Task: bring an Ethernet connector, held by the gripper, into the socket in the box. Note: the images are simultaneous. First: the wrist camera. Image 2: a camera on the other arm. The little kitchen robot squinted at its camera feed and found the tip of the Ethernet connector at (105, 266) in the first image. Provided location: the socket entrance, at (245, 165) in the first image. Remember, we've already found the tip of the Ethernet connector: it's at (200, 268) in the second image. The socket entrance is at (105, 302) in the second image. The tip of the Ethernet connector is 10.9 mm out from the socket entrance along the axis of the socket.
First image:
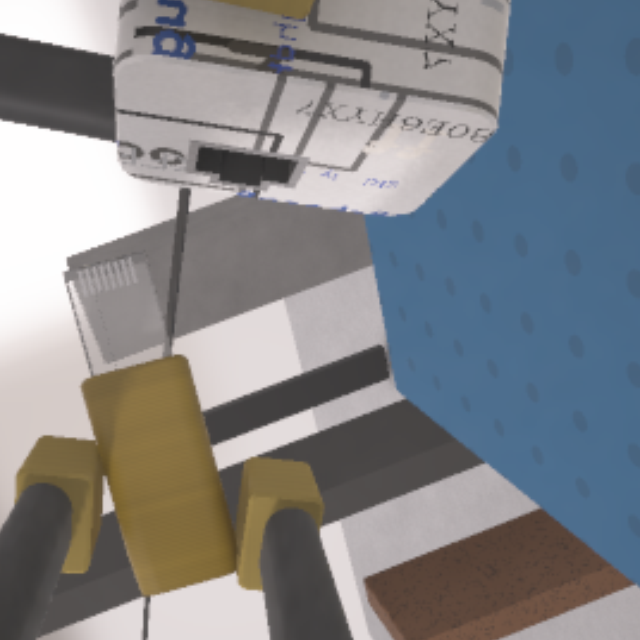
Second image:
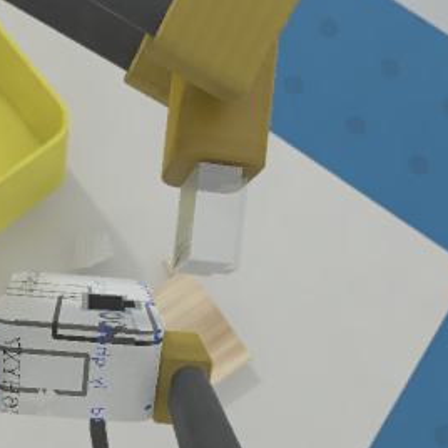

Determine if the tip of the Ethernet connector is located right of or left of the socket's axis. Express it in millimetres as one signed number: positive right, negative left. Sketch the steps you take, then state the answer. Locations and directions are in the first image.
Tip at (105, 266), socket at (245, 165)
Gap along the axis ≈ 10.9 mm
Pushed straight in, it lands at (112, 188)
Its miss has a component of 129.3 px left
Scale that way ≈ 7.62 px/mm
Offset = 129.3 / 7.62 = 17.0 mm
=> -17.0
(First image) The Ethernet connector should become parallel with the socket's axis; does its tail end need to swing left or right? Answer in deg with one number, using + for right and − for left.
-21
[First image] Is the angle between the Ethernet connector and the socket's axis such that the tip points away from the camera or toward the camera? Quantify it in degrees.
toward, 2°
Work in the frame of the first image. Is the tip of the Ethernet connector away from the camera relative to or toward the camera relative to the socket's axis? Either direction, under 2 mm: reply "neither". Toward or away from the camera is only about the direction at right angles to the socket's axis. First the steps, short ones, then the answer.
The first image: tip at (105, 266), socket at (245, 165)
The second image: tip at (200, 268), socket at (105, 302)
Let g be the gap along the axis, d the offset away from the first image's camera, and s the offset to the right in the first image
s ≈ -17.0 mm
In the first image it looks 14.8 mm out along the axis: 0.92 g + 0.39 d + 0.03 s = 14.8
In the second image it looks 14.6 mm across the axis (right is positive): 1.0 d - 0.06 s = 14.6
Solving: g = 10.9 mm, d = 13.6 mm
=> away
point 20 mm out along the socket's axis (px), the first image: (229, 325)
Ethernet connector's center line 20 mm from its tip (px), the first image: (143, 405)
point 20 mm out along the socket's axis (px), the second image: (115, 196)
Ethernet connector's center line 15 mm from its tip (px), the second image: (209, 176)
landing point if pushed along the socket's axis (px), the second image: (190, 333)
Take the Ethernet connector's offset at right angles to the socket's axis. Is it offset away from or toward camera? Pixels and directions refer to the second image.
Toward
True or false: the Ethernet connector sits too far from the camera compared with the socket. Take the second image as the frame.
False
